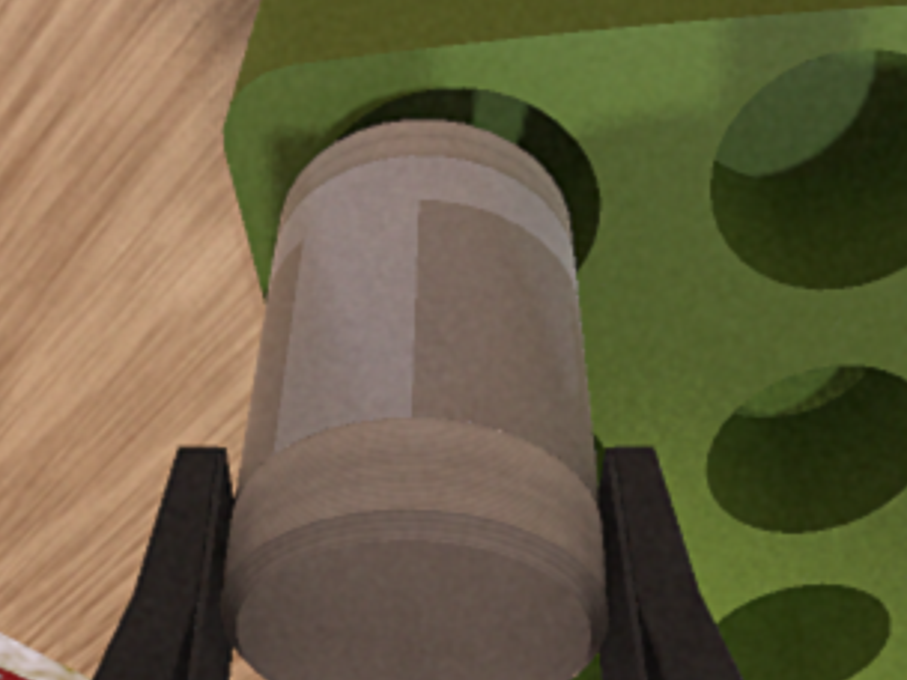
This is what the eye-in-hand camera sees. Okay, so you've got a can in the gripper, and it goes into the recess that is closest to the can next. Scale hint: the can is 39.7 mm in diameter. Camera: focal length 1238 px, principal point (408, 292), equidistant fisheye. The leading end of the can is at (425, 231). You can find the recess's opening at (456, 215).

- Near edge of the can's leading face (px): (424, 124)
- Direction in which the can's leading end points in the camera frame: [0.03, -0.67, 0.74]
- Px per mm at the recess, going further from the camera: 5.8
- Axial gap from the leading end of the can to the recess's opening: 6.5 mm
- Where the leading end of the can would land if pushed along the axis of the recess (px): (425, 205)
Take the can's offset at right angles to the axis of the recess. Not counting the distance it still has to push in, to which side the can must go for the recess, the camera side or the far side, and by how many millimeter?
To the far side, 1.7 mm.
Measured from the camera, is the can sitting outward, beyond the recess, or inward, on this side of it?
Inward
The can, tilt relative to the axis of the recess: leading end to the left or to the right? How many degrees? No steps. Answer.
0°
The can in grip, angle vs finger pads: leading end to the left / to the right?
Right
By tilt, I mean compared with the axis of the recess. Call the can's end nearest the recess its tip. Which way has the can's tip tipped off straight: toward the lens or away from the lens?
Toward the lens, by 4°.
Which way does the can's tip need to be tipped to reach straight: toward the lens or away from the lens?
Away from the lens, by 4°.
